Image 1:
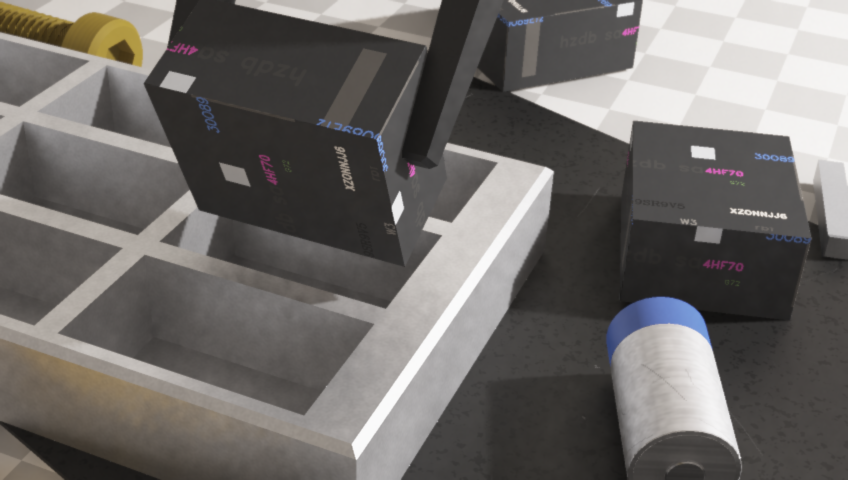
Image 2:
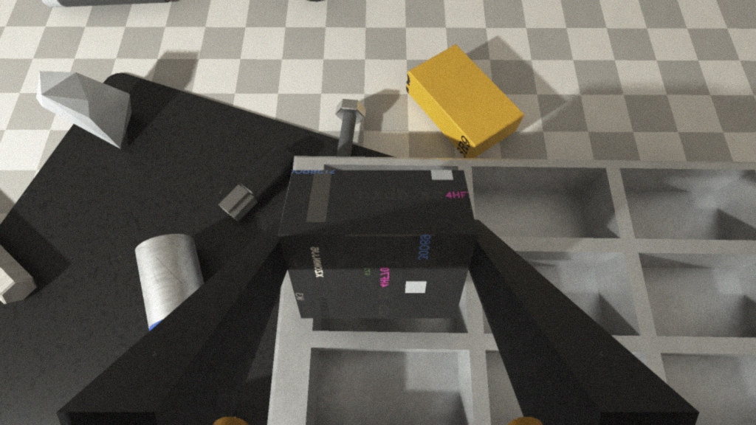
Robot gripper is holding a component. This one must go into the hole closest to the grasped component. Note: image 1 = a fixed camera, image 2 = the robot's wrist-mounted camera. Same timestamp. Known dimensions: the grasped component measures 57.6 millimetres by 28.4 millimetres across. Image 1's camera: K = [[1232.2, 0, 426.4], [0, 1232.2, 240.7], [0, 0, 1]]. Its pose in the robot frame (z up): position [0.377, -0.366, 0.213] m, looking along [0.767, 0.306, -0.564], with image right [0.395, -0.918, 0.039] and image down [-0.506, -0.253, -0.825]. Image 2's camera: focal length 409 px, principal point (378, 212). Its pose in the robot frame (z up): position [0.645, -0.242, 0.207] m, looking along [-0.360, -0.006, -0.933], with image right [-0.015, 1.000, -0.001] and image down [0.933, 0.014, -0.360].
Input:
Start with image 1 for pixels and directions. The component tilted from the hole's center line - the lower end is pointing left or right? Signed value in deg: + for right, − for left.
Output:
10
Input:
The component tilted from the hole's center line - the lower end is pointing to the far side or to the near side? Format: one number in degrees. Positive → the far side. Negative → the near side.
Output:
20
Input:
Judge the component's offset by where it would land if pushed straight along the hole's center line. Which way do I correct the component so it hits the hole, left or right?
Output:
left
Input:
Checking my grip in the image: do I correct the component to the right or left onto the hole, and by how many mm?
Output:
Left, 5.3 mm
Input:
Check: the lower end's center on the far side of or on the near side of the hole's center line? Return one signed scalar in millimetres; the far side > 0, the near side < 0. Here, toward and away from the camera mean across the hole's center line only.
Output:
-1.1
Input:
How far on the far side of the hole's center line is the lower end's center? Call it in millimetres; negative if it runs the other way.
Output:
-1.1
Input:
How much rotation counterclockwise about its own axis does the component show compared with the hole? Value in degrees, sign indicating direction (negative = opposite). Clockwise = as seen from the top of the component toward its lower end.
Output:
1
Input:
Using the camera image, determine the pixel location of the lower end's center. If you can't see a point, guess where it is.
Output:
(322, 194)
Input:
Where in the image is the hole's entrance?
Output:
(302, 238)
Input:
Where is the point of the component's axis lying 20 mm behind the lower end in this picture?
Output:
(307, 145)
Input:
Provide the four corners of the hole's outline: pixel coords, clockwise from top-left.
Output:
(159, 241), (230, 177), (442, 235), (386, 308)
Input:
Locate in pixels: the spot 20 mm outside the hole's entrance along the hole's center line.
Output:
(301, 173)
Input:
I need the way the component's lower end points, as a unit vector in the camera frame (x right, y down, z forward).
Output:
[0.11, 0.57, 0.81]
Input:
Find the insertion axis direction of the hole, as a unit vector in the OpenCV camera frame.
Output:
[-0.04, 0.82, 0.56]
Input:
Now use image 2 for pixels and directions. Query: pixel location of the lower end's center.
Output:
(378, 286)
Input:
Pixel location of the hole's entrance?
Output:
(390, 289)
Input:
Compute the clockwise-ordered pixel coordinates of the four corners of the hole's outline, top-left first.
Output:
(318, 248), (463, 250), (468, 333), (312, 330)
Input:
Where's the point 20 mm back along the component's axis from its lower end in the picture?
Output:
(378, 255)
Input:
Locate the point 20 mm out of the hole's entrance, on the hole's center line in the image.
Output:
(391, 279)
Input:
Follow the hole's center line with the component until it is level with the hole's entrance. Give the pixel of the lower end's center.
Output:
(378, 292)
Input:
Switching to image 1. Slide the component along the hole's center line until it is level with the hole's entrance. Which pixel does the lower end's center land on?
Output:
(322, 240)
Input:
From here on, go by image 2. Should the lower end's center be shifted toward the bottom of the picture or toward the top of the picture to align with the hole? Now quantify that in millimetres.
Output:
up, 1.5 mm
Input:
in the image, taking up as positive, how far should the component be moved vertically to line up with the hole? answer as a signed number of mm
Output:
+1.5 mm
